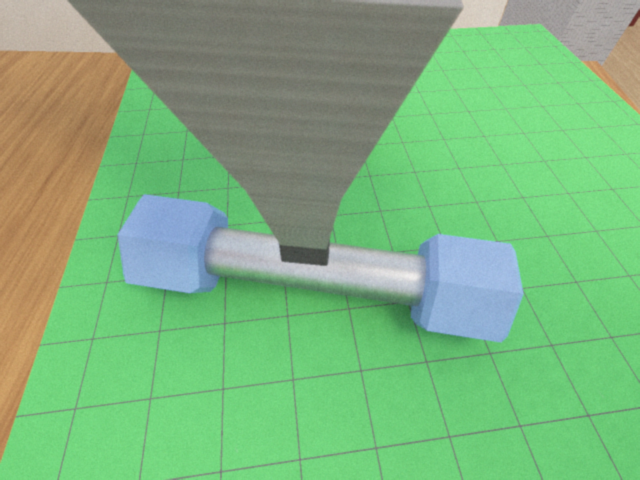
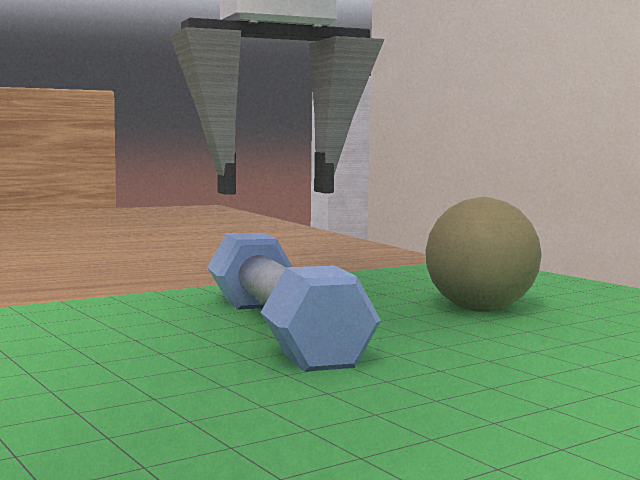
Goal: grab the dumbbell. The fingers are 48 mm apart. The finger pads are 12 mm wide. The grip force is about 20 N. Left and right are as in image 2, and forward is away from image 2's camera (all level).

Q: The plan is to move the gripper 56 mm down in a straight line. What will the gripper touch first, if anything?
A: Nothing
